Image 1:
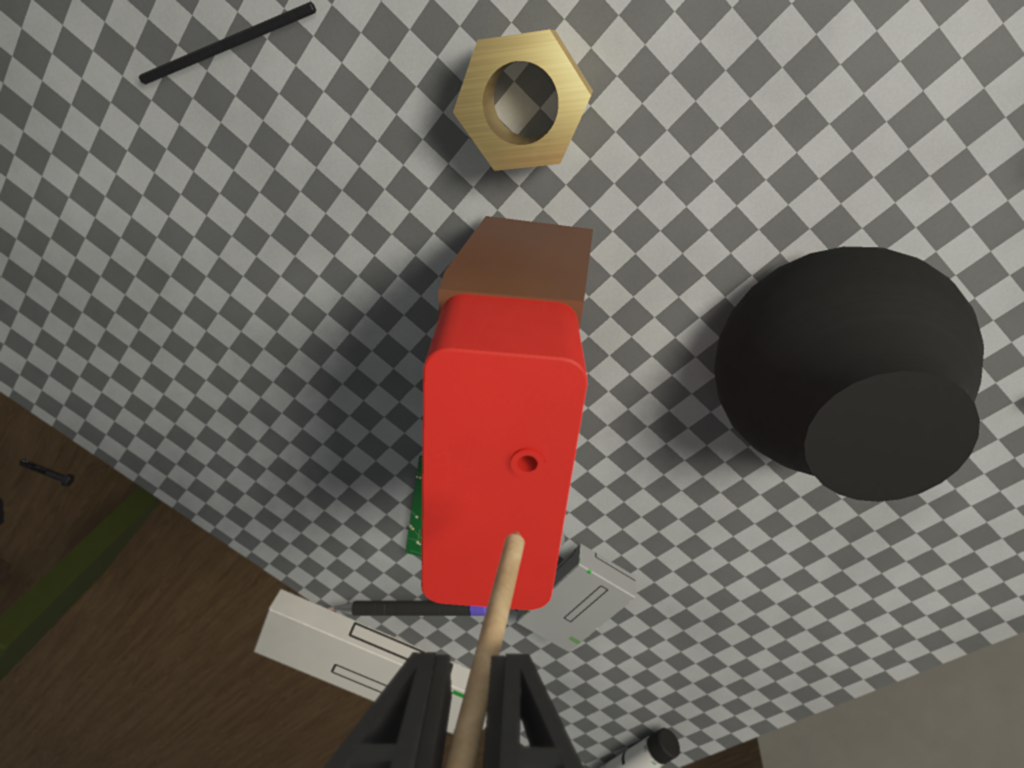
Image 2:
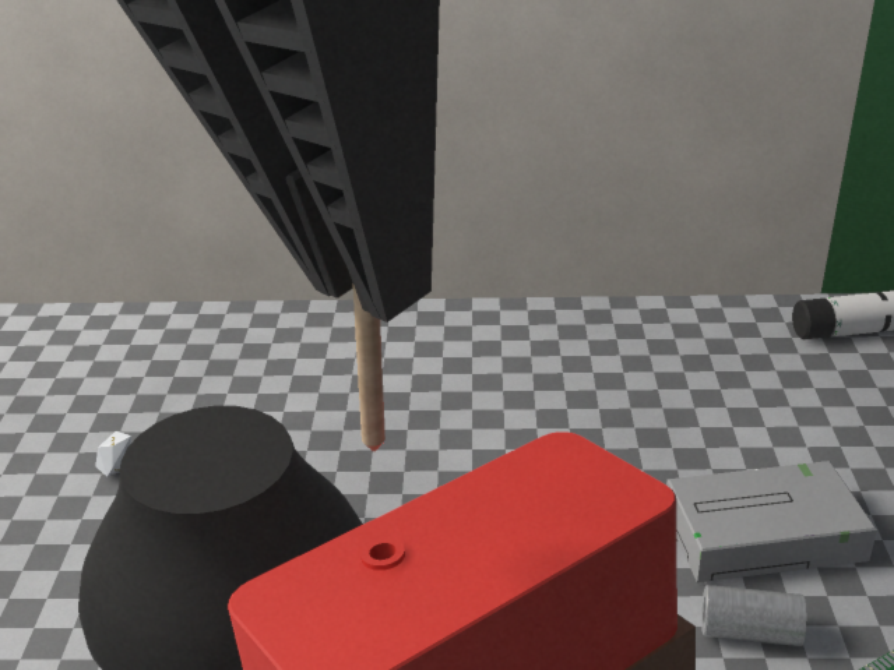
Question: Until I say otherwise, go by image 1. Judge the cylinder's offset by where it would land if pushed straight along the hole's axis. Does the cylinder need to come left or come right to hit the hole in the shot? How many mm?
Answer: Right, 2.3 mm

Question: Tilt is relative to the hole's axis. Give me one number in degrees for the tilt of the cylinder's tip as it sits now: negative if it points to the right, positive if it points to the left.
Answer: -9°

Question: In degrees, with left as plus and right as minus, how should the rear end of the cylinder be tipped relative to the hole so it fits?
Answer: -9°
